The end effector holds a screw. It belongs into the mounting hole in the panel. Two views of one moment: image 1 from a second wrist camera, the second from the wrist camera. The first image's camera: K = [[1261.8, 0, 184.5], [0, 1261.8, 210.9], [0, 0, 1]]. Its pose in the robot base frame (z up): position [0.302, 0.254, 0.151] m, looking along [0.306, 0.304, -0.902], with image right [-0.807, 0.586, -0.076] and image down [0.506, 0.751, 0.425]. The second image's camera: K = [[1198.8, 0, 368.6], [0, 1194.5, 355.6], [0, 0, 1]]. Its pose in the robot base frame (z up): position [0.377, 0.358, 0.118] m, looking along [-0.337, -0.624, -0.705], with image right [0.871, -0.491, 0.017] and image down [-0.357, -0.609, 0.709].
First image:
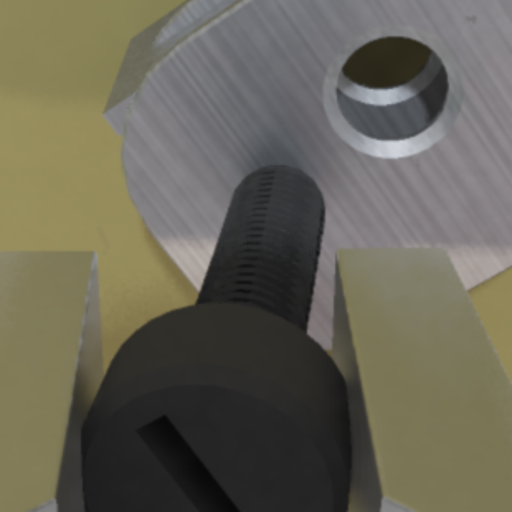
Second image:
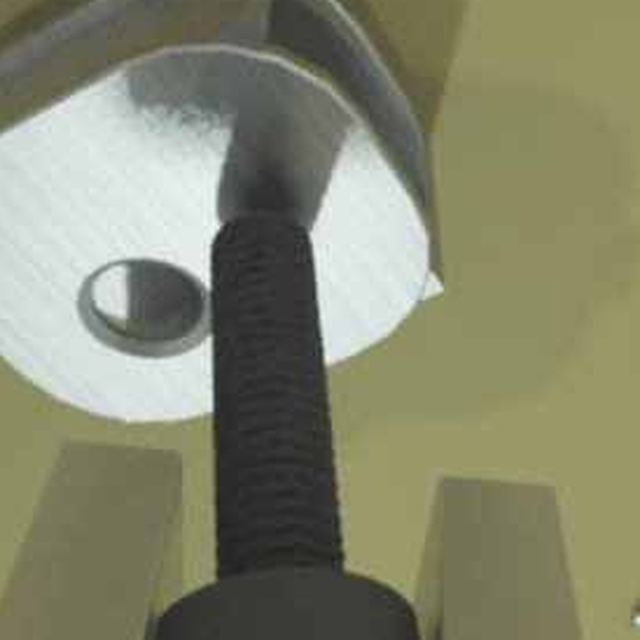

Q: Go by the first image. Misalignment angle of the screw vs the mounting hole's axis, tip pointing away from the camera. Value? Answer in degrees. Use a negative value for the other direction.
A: +3

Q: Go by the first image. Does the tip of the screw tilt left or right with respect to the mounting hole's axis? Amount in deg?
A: 5° right

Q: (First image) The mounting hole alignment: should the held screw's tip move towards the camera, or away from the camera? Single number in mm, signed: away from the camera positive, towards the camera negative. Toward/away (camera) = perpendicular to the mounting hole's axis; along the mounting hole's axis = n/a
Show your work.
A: The first image: tip at (278, 207), mounting hole at (393, 93)
The second image: tip at (261, 247), mounting hole at (147, 310)
Let g be the gap along the axis, d the offset away from the first image's camera, and s the offset to the right in the first image
s ≈ -12.5 mm
In the first image it looks 9.0 mm out along the axis: 0.35 g + 0.93 d + 0.13 s = 9.0
In the second image it looks -7.6 mm out along the axis: 0.69 g - 0.7 d + 0.18 s = -7.6
Solving: g = 2.8 mm, d = 10.4 mm
Answer: -10.4
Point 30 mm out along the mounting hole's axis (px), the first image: (420, 221)
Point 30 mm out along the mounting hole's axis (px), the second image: (106, 553)
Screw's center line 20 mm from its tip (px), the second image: (271, 411)
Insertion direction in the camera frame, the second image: [-0.02, -0.71, 0.71]
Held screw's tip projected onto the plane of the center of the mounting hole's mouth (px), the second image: (263, 228)
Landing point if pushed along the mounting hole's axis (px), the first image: (279, 196)

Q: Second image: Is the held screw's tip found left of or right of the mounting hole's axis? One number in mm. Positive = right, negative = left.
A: +10.2

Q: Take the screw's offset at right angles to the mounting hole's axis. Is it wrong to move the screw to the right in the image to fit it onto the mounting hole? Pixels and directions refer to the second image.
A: Yes

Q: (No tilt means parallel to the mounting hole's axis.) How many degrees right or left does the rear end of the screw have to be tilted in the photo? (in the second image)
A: 5° left.

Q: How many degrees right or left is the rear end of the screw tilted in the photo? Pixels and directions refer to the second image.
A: 5° right.
